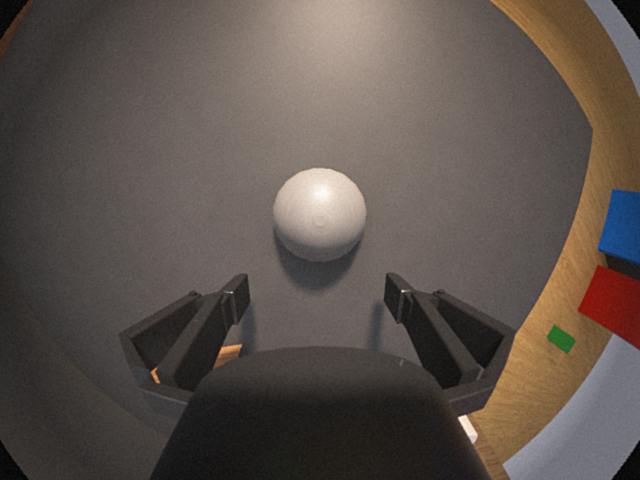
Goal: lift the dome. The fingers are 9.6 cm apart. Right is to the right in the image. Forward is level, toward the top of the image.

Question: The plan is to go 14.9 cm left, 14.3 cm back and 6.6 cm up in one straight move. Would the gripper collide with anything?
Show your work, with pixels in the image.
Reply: Path of the gripper's tip: (317, 289) to (159, 442)
Height above the table: 2.2 cm to 8.8 cm
Nothing is in the way.
Answer: No
